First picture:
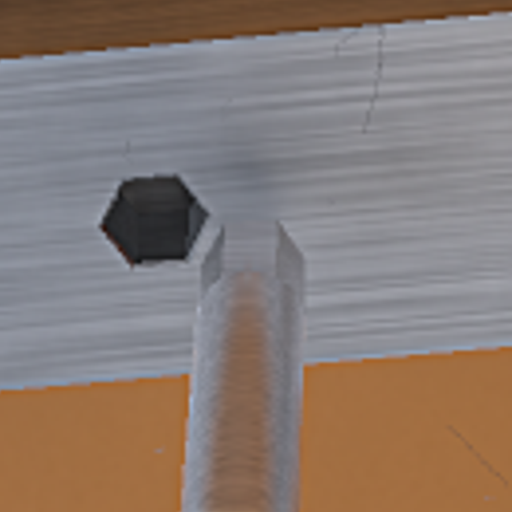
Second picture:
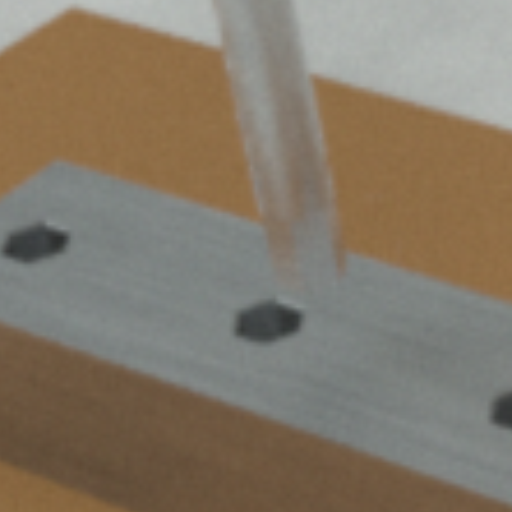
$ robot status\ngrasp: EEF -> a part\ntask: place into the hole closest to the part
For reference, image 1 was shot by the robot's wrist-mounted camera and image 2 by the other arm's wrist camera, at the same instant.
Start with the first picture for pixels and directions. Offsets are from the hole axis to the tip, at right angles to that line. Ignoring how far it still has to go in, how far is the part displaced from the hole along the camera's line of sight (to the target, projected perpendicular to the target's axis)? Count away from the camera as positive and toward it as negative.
-1 mm
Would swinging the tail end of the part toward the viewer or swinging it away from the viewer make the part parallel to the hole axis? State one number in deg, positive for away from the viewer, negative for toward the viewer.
-1.2
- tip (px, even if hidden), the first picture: (253,259)
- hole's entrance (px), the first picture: (155,221)
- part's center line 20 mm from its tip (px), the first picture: (247,385)
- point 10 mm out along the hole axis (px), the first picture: (152,276)
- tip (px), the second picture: (313,276)
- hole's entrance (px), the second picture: (269,320)
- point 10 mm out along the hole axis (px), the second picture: (255,247)
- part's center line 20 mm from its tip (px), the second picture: (279,120)
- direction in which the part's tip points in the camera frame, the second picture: [0.06, 0.83, 0.56]
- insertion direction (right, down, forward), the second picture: [0.03, 0.83, 0.55]
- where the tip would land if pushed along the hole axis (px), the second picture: (324,339)
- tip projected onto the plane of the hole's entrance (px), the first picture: (254,212)
